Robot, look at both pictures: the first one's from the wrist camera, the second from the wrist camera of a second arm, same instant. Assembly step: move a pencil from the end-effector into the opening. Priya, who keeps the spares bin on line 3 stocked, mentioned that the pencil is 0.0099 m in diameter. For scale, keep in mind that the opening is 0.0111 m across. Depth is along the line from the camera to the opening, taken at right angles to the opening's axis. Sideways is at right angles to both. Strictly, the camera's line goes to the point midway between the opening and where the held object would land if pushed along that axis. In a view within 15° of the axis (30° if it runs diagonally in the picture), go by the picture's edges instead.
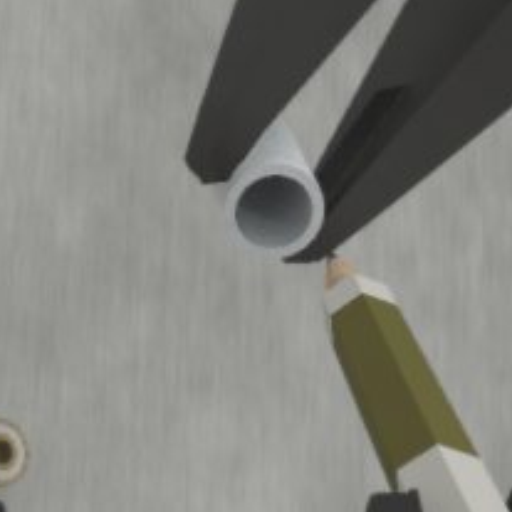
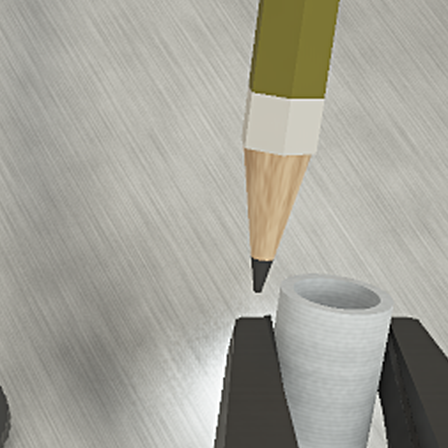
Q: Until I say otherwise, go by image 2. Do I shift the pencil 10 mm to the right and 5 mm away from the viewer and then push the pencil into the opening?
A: Yes. It's already straight, so go ahead.

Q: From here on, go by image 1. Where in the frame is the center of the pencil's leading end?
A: (330, 255)

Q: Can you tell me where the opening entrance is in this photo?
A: (273, 212)

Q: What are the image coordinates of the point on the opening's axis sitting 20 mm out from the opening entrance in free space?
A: (294, 262)

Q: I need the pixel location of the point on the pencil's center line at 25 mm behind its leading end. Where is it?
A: (363, 323)

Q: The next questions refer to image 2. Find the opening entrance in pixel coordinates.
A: (336, 293)

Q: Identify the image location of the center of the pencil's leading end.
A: (257, 291)

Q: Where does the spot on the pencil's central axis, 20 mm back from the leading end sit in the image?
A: (278, 141)

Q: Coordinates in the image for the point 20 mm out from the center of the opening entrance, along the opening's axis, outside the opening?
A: (361, 145)

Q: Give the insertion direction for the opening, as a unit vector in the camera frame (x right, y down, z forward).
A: [-0.06, 0.95, 0.31]

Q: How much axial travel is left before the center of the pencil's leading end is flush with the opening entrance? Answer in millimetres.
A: 0 mm

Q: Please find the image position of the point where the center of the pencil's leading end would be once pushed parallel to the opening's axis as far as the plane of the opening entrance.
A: (257, 292)

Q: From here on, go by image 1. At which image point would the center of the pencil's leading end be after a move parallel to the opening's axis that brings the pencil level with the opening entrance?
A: (330, 254)

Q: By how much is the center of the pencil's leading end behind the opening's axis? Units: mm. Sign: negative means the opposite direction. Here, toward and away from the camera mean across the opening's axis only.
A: 10

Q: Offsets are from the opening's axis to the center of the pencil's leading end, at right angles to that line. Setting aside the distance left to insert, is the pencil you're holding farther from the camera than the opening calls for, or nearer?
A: Farther
